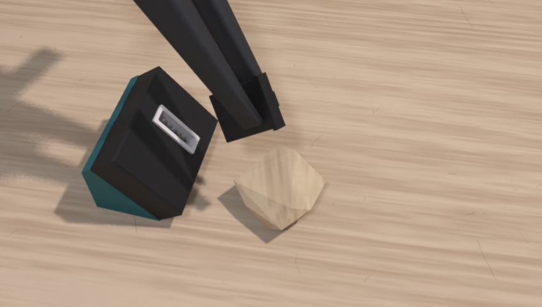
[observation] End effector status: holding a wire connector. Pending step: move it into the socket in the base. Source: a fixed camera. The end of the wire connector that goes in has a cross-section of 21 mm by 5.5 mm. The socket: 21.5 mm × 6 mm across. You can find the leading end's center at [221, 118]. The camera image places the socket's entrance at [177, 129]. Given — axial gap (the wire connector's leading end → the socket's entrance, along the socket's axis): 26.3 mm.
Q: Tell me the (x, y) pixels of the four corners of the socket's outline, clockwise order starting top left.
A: [162, 109], [196, 138], [192, 148], [158, 119]
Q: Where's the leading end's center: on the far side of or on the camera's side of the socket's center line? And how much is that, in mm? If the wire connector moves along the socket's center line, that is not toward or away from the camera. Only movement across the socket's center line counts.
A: Far side, 1 mm
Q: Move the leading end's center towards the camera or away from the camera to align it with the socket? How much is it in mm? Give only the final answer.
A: Towards, 1 mm
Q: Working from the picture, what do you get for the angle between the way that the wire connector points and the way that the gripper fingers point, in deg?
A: 90.4°
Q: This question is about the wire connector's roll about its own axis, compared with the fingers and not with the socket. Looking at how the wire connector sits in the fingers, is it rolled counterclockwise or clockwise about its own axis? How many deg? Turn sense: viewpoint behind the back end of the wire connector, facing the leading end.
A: Clockwise, 17.9°
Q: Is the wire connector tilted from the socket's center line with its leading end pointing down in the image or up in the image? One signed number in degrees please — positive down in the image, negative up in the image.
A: -0.6
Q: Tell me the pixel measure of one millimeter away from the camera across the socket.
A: 1.6
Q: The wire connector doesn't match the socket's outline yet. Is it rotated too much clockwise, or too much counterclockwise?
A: It's rotated too much clockwise.
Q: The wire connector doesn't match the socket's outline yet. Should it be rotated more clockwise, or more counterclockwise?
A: It should be rotated more counterclockwise.
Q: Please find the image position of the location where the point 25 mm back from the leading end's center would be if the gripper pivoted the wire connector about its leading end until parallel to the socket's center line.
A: [266, 102]
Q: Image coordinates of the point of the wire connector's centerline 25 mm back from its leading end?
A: [265, 102]
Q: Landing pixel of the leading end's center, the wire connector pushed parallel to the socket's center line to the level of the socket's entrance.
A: [180, 132]
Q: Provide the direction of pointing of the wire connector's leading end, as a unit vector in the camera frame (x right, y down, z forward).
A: [-0.75, 0.20, 0.63]
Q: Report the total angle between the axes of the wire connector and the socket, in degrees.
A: 1.0°
